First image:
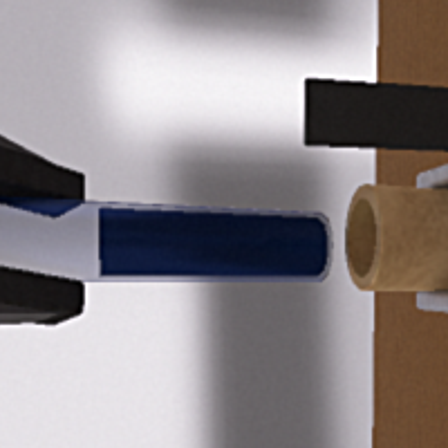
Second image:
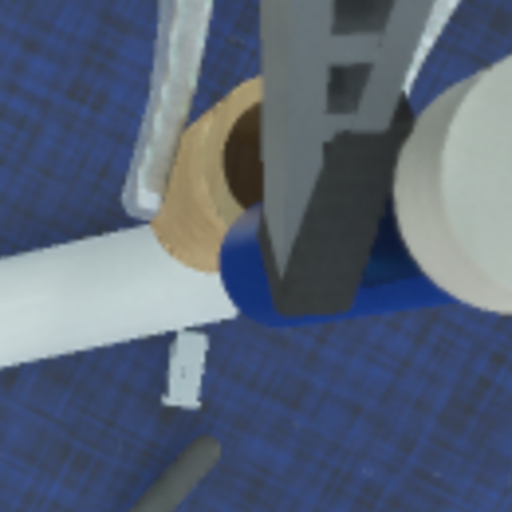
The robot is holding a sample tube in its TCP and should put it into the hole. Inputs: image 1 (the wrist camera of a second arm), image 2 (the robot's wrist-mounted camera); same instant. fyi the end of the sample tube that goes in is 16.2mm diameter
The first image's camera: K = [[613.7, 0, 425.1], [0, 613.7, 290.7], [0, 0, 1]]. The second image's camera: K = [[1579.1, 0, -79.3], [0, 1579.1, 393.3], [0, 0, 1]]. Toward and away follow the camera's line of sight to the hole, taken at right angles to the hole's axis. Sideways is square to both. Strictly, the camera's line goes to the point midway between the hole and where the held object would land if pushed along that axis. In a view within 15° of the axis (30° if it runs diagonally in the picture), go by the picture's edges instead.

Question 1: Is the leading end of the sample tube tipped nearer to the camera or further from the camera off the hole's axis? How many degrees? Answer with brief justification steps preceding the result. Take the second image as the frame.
If it were straight, the sample tube would be seen about 15° from end-on
It's seen about 15° from end-on
Its back end leans 15 - 15 = 0°
=> 0°
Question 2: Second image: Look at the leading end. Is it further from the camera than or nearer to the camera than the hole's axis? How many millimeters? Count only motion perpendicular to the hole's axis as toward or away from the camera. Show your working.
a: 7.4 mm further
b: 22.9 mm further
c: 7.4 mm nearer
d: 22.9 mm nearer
The second image: leading end at (281, 263), hole at (289, 161)
The first image: leading end at (323, 247), hole at (361, 237)
Let g be the gap along the axis, d the offset away from the second image's camera, and s the offset downward in the second image
s ≈ 11.5 mm
In the second image it looks -6.8 mm out along the axis: 0.29 g + 0.95 d - 0.09 s = -6.8
In the first image it looks 8.7 mm out along the axis: 0.94 g - 0.24 d + 0.25 s = 8.7
Solving: g = 4.3 mm, d = -7.4 mm
=> c
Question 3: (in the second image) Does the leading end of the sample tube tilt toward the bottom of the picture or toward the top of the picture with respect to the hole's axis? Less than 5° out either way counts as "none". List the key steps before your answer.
Leading end at (281, 263)
50 mm back along its center line: (418, 221)
If it were straight, that would be at (418, 221)
The difference has a component of 0.0 px toward the bottom of the picture
At about 10.7 px/mm, that's 0.0 / 10.7 = 0.0 mm
Its back end leans asin(0.0 / 50) = 0° that way
=> none
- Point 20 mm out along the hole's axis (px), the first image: (267, 234)
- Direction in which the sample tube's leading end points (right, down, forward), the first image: [0.90, -0.01, 0.44]
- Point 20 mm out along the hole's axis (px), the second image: (334, 136)
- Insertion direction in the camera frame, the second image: [-0.03, 0.00, 1.00]
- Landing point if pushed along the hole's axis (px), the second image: (272, 266)
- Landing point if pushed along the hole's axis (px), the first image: (341, 247)
